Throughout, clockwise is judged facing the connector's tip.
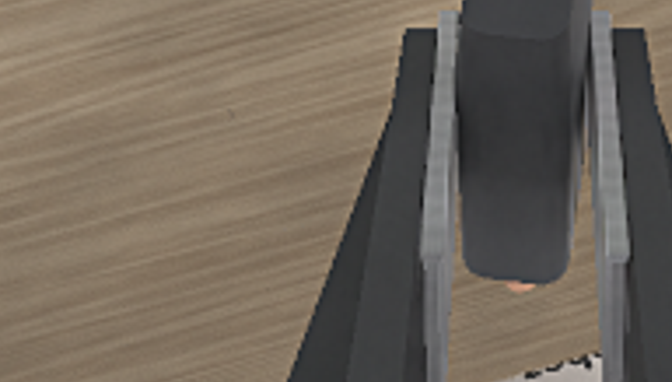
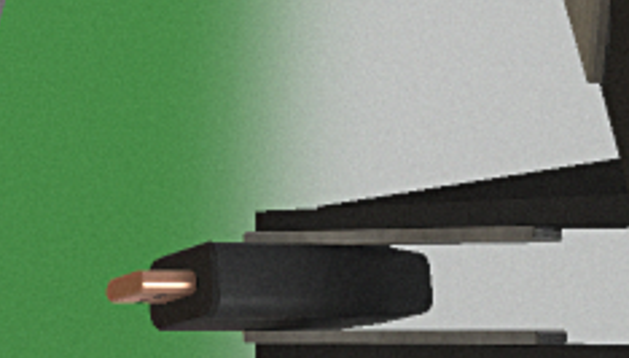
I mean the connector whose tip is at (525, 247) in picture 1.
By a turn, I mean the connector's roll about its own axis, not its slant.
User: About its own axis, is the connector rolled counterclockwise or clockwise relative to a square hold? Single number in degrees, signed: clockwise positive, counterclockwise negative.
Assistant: -8.0
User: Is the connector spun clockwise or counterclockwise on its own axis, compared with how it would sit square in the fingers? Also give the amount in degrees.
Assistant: Counterclockwise, 8.0 degrees
